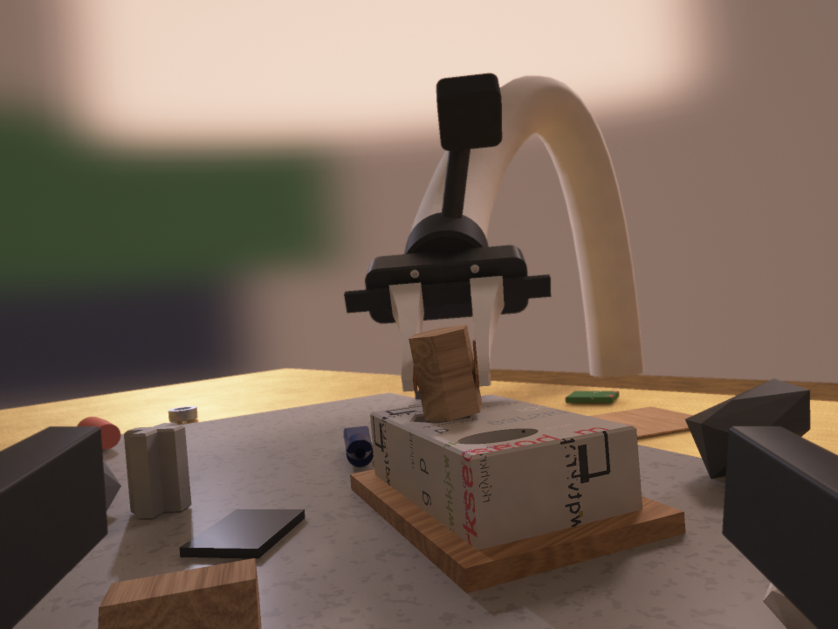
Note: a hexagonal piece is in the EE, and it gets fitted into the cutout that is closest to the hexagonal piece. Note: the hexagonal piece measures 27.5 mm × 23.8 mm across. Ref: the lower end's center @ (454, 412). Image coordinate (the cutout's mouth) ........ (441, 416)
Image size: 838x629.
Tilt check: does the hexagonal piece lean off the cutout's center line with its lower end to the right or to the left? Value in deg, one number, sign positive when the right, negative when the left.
7
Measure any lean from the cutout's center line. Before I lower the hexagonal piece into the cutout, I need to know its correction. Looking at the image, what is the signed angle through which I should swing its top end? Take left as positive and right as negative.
-7°
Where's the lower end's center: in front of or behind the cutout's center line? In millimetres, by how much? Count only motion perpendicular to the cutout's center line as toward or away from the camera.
Unclear from this view: probably between 10 mm in front and 0 mm. A closer look or another angle would help.
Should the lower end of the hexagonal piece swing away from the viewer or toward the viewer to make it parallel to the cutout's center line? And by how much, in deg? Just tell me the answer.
toward, 3°
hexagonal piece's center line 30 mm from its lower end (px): (440, 344)
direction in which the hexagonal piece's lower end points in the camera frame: [0.20, 0.98, 0.07]
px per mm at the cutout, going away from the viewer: 0.4
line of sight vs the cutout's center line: 79°
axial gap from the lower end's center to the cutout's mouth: 2 mm
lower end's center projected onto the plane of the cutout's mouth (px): (454, 417)
